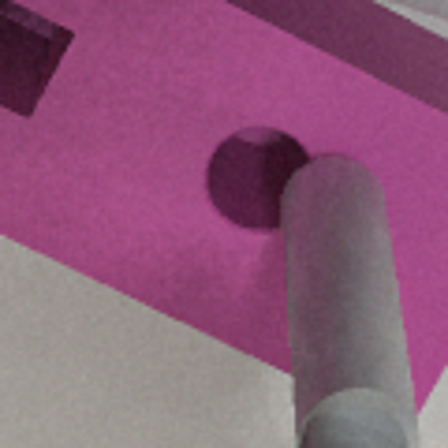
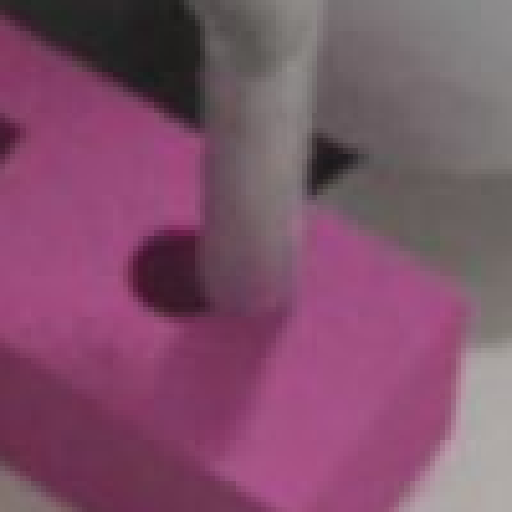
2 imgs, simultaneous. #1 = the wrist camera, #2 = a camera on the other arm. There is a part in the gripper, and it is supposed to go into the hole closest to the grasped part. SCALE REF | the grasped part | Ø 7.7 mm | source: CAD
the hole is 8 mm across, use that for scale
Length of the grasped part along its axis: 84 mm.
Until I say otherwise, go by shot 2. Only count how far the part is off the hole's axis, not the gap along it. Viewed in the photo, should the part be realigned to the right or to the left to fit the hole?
Left
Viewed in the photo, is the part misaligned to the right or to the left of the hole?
Right
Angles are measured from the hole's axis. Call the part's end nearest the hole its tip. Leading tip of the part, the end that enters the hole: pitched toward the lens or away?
Away
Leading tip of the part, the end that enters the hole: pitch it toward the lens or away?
Toward the lens
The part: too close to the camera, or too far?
Too close
